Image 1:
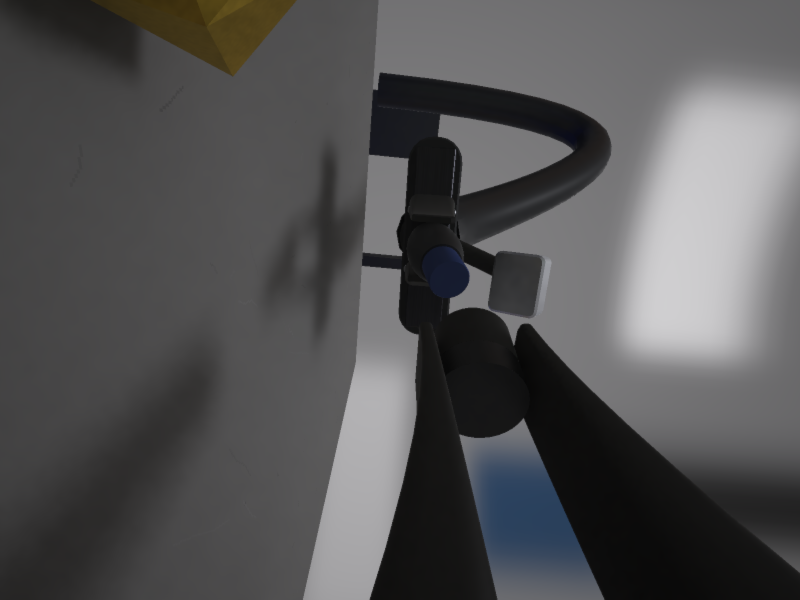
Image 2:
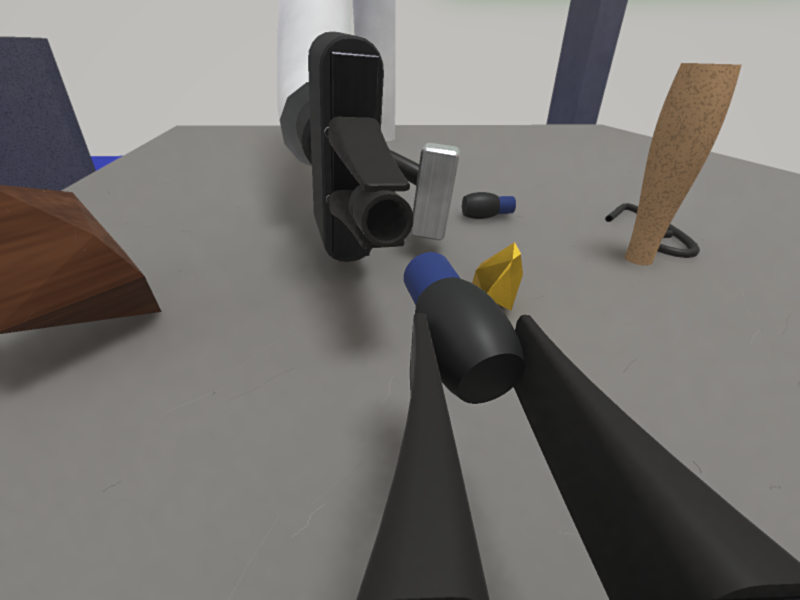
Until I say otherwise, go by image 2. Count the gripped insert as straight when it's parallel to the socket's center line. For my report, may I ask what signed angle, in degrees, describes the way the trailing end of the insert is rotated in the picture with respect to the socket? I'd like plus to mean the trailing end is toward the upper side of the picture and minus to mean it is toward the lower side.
-11°
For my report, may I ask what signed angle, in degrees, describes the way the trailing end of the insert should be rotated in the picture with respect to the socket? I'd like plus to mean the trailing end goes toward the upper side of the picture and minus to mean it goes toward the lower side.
+11°
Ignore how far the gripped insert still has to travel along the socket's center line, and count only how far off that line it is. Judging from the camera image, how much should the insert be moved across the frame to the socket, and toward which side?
0.7 mm toward the left
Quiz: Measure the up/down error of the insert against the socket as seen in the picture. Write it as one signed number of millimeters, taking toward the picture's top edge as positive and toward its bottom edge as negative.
-4.5 mm
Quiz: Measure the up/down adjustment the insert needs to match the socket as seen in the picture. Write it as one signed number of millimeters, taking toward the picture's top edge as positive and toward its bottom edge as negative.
+4.5 mm
